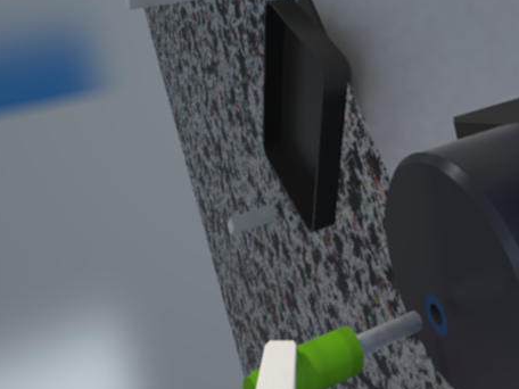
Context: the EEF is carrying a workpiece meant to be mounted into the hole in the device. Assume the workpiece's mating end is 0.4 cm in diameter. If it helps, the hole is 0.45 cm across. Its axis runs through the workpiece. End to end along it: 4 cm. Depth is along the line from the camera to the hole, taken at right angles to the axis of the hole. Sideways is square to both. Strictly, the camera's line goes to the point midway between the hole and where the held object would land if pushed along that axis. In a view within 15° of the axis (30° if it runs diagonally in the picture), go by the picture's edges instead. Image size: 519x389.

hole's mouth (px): (436, 314)
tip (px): (418, 319)
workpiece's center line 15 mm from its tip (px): (362, 344)
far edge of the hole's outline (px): (432, 316)
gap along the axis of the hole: 4.3 mm
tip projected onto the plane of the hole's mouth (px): (434, 312)
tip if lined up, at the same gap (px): (419, 322)
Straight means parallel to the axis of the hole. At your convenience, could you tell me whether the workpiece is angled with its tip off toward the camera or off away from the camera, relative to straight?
Away
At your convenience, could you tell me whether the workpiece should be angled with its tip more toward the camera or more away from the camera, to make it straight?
Toward
